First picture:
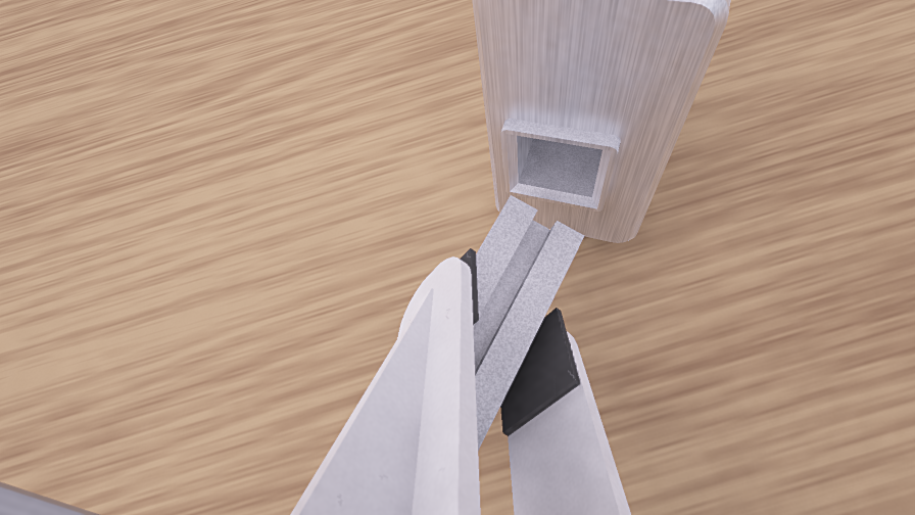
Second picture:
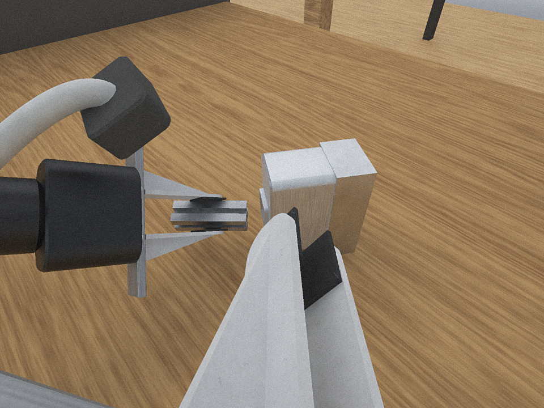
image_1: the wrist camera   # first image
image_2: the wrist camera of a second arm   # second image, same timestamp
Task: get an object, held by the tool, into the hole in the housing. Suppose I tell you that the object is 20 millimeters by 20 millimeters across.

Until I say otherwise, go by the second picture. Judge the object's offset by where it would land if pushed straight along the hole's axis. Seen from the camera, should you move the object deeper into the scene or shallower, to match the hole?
Shallower

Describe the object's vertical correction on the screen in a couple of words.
Move it up

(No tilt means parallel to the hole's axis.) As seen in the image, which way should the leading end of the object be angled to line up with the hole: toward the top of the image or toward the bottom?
top

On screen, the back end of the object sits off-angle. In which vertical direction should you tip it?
Down

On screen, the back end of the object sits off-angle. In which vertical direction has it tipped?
Up

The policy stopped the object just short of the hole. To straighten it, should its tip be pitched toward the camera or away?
Its tip should be pitched away from the camera.

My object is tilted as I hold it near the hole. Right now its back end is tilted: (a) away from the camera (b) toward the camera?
a
